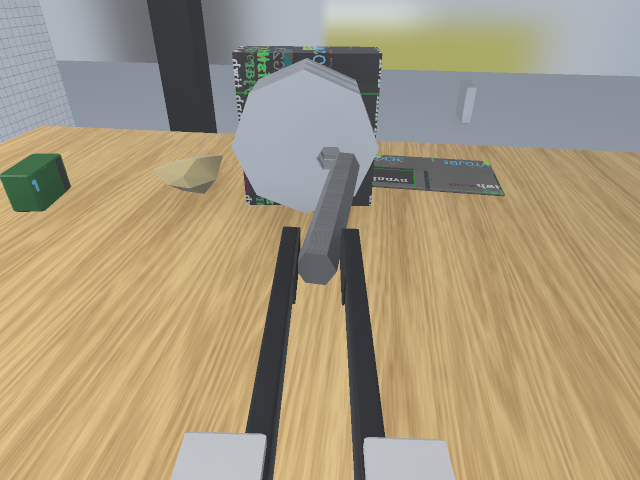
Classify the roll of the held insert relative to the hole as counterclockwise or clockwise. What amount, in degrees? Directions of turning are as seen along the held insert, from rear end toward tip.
Clockwise, 1°
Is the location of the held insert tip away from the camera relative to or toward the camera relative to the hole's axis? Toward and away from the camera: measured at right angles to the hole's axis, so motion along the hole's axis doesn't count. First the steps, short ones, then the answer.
Tip at [345, 164], hole at [330, 159]
Gap along the axis ≈ 16.8 mm
Pushed straight in, it lands at [344, 153]
Its miss has a component of 4.4 px toward the camera
Scale that way ≈ 1.66 px/mm
Offset = 4.4 / 1.66 = 2.7 mm
Answer: Toward
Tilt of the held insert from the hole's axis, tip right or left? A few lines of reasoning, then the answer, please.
Tip at [345, 164]
50 mm back along its center line: [333, 207]
If it were straight, that would be at [350, 206]
The difference has a component of 16.8 px left
At about 2.28 px/mm, that's 16.8 / 2.28 = 7.4 mm
Its rear end leans asin(7.4 / 50) = 9° that way, so its tip points right
Answer: Right
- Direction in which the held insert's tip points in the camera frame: [0.16, -0.53, 0.83]
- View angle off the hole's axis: 21°
